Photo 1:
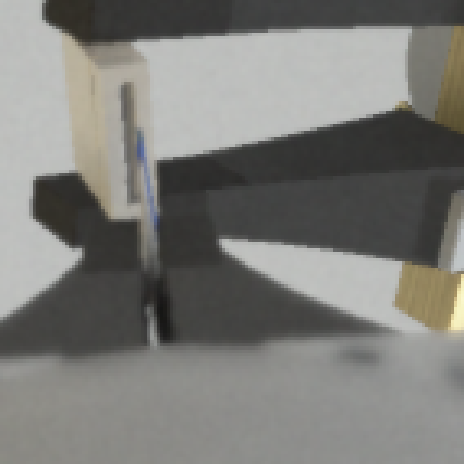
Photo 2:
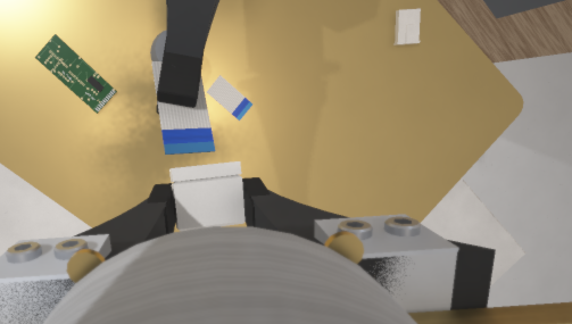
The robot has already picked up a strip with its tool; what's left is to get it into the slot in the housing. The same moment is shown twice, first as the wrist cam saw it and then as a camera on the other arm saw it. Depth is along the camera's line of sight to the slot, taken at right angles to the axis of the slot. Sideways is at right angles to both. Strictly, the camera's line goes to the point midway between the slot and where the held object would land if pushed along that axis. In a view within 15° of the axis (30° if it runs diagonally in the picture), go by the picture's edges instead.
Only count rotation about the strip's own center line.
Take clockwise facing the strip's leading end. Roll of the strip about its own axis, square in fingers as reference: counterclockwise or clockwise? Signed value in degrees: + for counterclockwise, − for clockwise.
-5
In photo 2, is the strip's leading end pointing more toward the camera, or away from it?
Toward
